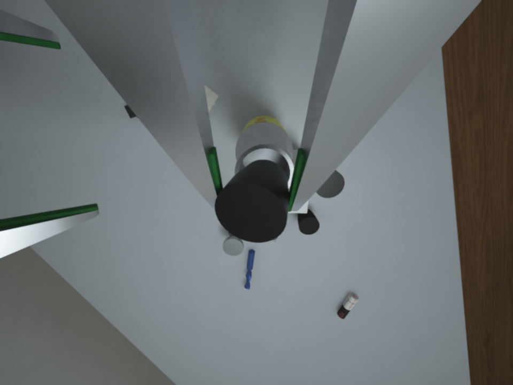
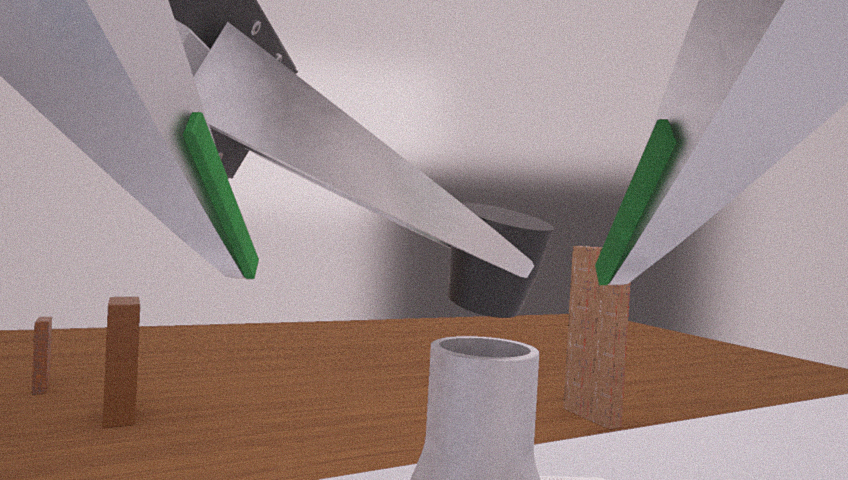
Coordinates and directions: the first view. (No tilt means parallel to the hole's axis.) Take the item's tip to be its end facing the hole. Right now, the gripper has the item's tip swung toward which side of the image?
Right
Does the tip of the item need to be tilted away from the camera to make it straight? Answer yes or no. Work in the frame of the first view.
yes
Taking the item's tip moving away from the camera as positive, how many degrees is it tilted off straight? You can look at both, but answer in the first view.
-8°
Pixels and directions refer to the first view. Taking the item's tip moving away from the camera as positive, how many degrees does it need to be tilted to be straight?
8°
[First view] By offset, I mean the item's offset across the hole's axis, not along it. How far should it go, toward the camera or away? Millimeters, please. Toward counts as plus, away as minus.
-1.5 mm
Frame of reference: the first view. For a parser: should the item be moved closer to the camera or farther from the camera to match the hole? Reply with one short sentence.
It should be moved farther from the camera.
